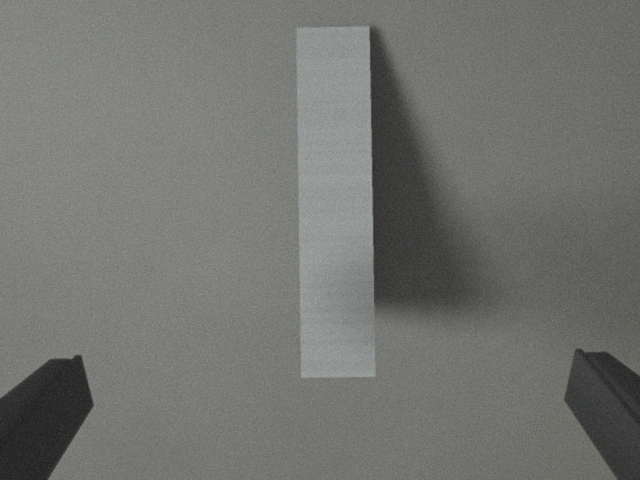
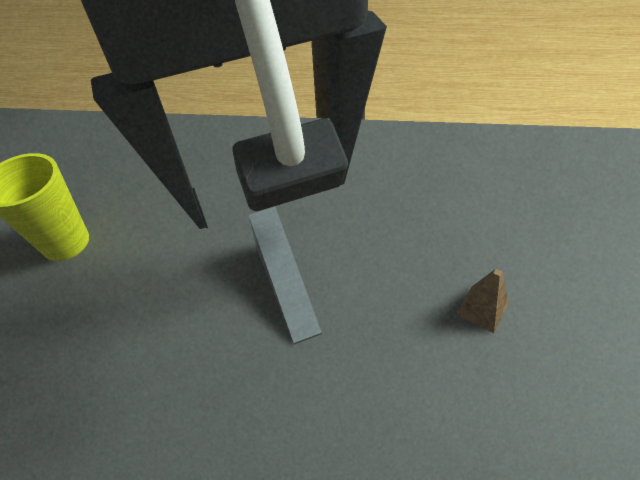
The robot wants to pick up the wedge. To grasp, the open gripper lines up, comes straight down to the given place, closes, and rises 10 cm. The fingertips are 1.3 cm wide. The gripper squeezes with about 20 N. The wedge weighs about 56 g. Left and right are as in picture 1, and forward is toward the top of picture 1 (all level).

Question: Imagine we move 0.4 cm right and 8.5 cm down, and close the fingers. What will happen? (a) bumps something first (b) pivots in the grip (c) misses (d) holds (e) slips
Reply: d

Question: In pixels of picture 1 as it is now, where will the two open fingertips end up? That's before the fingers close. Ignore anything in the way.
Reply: (202, 229) and (469, 225)
